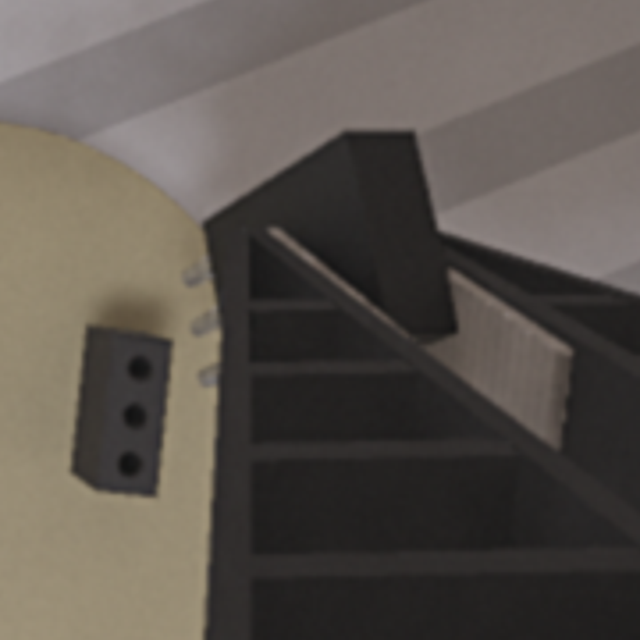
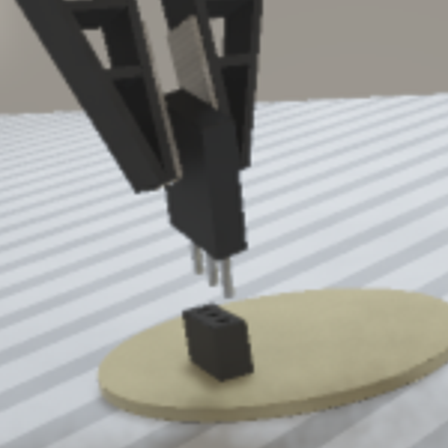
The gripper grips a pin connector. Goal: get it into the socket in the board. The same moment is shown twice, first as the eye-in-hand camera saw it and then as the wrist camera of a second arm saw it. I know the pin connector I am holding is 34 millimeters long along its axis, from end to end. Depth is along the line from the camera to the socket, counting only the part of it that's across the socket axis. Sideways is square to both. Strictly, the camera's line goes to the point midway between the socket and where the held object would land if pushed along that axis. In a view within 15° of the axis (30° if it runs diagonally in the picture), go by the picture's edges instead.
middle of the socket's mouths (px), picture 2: [213, 314]
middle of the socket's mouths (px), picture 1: [136, 416]
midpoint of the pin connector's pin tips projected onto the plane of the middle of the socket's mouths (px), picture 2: [221, 329]
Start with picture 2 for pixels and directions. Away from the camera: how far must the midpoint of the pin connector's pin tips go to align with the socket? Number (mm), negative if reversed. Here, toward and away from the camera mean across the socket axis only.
+10.8
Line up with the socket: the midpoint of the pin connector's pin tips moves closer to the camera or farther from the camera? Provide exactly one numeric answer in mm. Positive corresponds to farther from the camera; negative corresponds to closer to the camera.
+10.8
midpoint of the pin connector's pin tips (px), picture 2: [213, 283]
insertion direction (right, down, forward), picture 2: [0.13, 0.96, 0.24]
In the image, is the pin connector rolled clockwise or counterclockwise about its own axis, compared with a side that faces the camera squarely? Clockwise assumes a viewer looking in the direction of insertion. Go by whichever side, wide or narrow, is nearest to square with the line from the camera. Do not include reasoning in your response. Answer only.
counterclockwise
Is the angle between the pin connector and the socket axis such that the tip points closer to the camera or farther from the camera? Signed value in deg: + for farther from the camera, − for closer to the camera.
+19
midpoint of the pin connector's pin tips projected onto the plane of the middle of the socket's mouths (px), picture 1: [168, 319]
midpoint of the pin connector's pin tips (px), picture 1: [198, 327]
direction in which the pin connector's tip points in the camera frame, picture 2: [0.04, 0.84, 0.54]
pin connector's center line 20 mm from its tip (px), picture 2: [201, 185]
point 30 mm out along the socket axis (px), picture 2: [187, 157]
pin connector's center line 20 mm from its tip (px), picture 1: [304, 276]
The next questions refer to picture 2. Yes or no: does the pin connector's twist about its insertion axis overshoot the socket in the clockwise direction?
No
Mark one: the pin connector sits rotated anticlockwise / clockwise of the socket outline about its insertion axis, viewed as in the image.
anticlockwise
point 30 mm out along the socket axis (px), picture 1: [253, 474]
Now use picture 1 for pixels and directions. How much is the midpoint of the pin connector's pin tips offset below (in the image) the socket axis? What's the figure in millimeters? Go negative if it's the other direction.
-10.8
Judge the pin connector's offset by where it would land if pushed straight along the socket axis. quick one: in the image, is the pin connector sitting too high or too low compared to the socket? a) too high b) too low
a
